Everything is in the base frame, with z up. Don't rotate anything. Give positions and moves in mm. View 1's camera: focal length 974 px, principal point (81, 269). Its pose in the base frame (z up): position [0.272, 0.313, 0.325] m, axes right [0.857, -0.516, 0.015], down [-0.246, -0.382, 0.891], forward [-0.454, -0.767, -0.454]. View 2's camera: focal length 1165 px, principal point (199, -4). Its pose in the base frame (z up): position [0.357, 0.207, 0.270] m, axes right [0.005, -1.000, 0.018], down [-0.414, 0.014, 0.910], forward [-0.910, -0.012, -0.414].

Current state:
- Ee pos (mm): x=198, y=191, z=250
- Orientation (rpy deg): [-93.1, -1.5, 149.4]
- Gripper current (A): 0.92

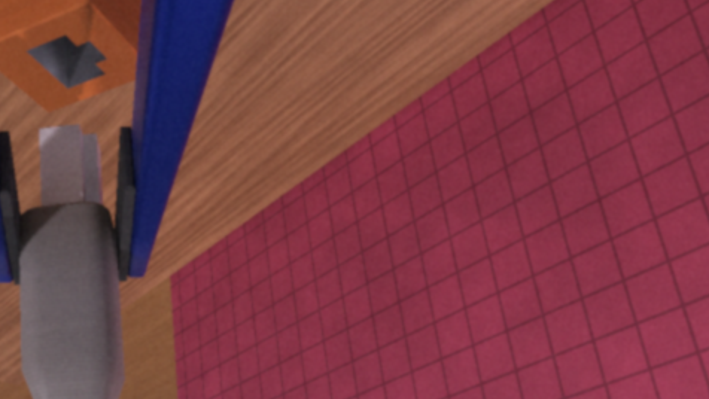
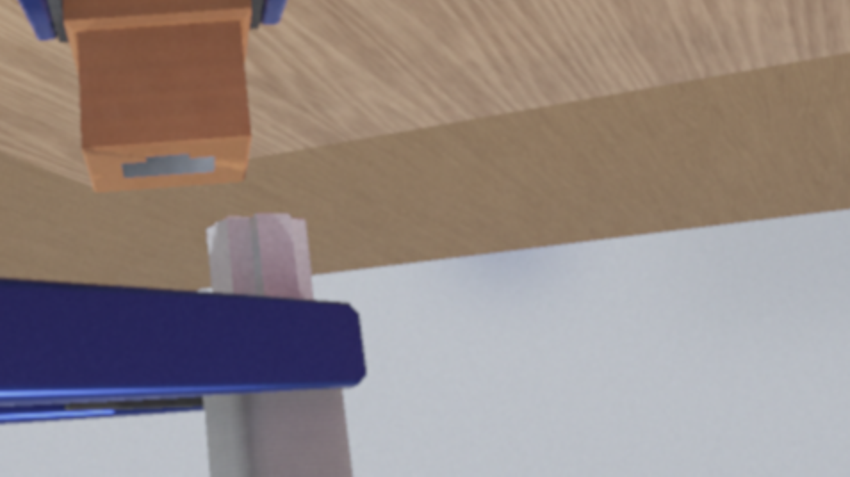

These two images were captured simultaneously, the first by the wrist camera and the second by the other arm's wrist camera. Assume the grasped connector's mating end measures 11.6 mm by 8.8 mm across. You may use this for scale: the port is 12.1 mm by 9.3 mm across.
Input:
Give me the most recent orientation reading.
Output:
[-93.1, -1.5, 149.4]
